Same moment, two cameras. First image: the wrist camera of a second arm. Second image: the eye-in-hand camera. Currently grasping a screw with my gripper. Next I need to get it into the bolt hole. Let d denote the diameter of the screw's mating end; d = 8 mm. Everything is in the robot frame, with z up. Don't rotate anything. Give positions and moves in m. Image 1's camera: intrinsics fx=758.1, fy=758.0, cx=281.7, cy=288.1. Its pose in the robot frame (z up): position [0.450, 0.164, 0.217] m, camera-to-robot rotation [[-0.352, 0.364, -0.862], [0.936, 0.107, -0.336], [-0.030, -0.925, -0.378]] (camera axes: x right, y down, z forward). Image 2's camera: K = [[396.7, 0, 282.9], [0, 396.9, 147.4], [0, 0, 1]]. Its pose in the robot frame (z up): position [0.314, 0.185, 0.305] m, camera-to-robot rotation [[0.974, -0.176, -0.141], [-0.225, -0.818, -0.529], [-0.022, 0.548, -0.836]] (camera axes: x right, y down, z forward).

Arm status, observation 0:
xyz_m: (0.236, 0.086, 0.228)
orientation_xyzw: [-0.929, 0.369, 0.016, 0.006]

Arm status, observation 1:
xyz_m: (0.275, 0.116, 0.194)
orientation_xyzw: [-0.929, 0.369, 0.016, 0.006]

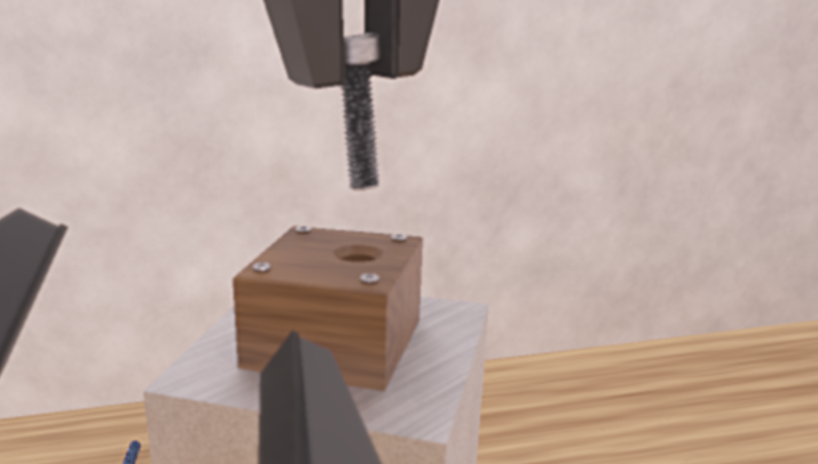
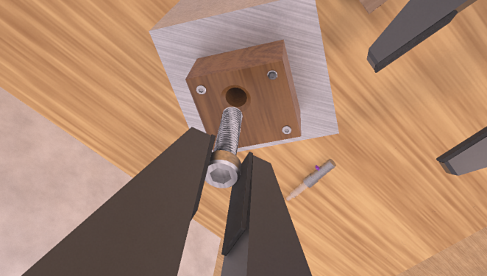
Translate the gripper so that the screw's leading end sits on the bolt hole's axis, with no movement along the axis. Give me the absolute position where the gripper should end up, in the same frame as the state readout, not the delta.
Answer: (0.273, 0.114, 0.194)
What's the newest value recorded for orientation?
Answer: [-0.929, 0.369, 0.016, 0.006]
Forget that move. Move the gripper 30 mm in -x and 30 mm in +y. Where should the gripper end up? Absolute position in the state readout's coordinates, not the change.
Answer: (0.245, 0.146, 0.194)
